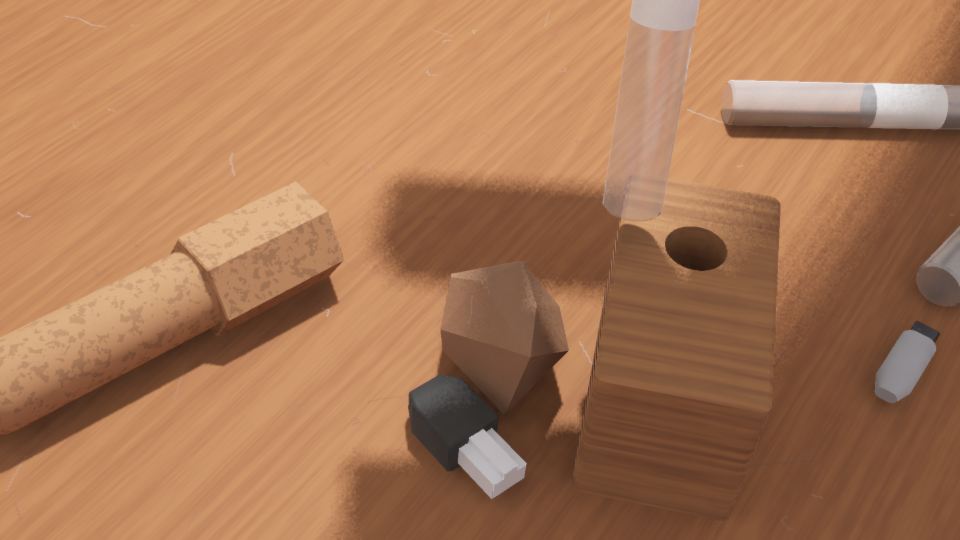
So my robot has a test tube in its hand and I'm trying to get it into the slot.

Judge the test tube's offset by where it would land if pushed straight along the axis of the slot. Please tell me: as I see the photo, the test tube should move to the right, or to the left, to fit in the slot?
To the right

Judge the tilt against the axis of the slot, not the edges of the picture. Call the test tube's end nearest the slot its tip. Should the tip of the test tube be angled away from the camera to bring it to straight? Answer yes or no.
yes

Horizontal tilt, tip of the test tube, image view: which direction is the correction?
Left

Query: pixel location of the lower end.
(632,208)

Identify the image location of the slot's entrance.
(696,248)

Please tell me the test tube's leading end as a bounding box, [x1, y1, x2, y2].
[605, 196, 658, 221]

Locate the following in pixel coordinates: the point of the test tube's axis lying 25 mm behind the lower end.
(645,123)

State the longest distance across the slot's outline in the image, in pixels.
64

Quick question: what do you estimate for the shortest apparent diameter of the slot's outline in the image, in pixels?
43

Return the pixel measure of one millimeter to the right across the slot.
3.7

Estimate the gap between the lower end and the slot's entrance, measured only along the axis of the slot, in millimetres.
10.0

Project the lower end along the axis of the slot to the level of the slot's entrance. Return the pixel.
(626,235)

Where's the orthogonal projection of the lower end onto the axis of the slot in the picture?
(703,221)

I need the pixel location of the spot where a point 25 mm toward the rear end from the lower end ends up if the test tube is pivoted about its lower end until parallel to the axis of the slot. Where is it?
(647,137)
